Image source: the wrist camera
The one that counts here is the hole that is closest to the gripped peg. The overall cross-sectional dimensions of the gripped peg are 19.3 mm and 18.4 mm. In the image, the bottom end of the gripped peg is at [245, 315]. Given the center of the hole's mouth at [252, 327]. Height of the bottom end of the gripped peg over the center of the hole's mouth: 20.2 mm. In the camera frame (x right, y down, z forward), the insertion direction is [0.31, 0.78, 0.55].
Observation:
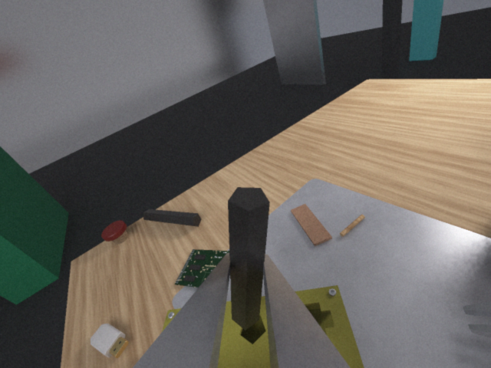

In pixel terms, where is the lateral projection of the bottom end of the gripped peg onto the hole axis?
[244, 315]
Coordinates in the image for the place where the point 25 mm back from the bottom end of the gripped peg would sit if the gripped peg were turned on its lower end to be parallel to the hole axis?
[233, 297]
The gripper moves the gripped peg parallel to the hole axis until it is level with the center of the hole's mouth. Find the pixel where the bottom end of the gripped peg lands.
[253, 327]
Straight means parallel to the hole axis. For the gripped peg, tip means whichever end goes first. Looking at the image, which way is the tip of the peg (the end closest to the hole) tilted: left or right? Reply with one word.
left
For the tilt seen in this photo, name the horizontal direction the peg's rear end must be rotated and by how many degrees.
Left, 19°
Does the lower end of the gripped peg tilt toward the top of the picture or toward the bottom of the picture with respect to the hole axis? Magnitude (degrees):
2° down
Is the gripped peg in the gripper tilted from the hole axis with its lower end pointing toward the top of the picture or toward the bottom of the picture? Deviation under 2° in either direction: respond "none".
Down
